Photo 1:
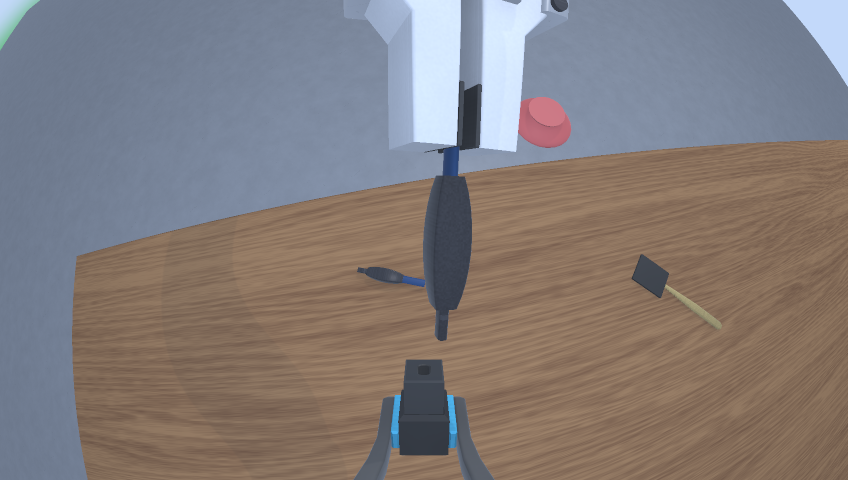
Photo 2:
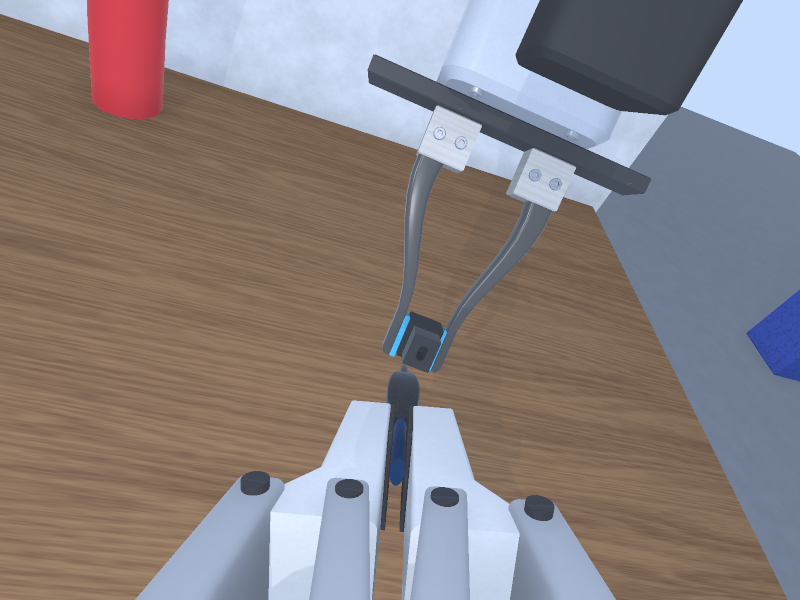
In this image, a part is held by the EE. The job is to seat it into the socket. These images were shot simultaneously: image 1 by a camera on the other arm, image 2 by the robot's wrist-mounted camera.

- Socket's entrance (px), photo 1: (423, 369)
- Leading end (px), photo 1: (440, 337)
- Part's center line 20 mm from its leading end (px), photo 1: (445, 262)
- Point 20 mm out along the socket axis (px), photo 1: (423, 294)
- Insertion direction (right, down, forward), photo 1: [0.00, 0.99, 0.17]
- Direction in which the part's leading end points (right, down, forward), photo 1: [-0.05, 0.99, 0.16]
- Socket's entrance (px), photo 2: (421, 353)
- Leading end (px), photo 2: (403, 371)
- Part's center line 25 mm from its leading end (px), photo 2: (401, 403)
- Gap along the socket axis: 6.1 mm
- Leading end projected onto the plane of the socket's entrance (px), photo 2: (403, 365)
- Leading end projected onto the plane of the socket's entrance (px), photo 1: (440, 358)
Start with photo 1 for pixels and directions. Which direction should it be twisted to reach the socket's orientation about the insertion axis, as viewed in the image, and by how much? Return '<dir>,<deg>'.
clockwise,15
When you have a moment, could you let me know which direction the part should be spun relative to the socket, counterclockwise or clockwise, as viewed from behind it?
Clockwise
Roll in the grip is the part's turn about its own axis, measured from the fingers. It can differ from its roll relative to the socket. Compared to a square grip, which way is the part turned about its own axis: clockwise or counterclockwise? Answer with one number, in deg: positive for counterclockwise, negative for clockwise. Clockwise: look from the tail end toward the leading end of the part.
-3
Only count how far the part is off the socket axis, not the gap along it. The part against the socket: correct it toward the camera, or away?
toward the camera
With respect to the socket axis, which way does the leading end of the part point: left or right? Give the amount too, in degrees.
3° left
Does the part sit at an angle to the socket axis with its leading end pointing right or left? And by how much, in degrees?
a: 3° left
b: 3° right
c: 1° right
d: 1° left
a
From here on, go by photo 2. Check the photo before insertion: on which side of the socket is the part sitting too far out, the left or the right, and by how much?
The left, 6.7 mm
